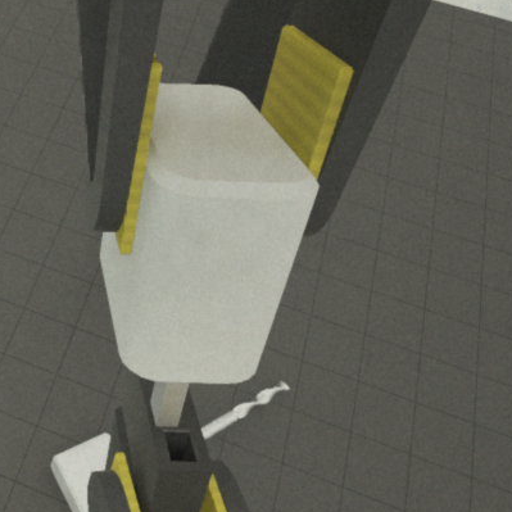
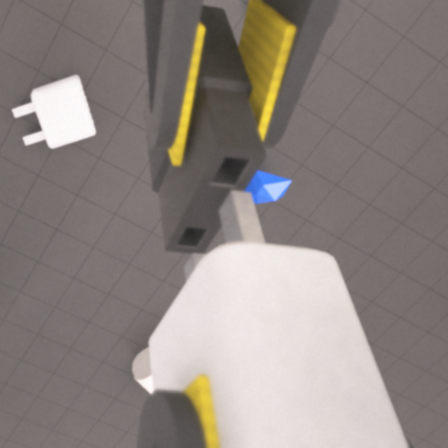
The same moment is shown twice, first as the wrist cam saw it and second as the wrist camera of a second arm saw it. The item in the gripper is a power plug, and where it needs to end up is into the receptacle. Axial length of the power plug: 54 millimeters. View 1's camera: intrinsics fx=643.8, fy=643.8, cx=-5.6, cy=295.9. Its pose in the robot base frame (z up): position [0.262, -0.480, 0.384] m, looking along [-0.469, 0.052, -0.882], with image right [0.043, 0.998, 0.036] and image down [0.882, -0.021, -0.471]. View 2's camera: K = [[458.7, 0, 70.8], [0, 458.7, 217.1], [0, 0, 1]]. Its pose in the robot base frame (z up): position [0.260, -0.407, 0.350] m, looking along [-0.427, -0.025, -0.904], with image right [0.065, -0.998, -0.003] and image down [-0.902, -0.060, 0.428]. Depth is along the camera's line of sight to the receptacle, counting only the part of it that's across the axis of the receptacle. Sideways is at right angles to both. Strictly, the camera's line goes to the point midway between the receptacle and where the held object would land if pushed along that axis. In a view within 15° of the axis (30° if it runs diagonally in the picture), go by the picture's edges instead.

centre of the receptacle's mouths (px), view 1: (169, 402)
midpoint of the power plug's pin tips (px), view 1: (153, 376)
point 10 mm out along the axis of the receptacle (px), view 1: (178, 365)
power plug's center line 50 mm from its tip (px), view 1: (203, 147)
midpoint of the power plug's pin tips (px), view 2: (213, 232)
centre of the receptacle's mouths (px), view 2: (209, 208)
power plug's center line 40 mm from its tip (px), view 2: (251, 425)
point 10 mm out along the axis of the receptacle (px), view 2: (217, 246)
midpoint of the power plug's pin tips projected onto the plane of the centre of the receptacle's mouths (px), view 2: (211, 224)
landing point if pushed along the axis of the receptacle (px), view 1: (151, 384)

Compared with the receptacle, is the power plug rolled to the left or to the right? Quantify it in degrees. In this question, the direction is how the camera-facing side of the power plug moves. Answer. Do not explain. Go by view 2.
0 degrees

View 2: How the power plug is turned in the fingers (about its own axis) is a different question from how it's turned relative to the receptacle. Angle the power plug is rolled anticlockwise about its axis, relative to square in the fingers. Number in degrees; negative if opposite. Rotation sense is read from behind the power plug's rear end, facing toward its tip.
0

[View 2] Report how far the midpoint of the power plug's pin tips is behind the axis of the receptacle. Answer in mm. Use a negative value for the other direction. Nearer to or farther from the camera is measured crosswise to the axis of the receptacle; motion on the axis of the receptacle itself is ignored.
5.9

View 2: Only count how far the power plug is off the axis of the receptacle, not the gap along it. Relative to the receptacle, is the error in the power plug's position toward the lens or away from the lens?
Away from the lens

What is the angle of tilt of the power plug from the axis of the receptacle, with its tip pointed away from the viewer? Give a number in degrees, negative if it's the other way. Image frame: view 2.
0

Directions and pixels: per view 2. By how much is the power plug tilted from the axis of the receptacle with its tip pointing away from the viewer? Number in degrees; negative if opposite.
0

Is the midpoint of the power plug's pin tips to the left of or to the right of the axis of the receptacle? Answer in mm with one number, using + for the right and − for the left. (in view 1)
-4.2

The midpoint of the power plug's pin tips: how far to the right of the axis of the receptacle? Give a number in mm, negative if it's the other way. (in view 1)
-4.2

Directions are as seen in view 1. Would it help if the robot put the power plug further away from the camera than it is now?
No

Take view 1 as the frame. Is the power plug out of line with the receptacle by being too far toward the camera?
No
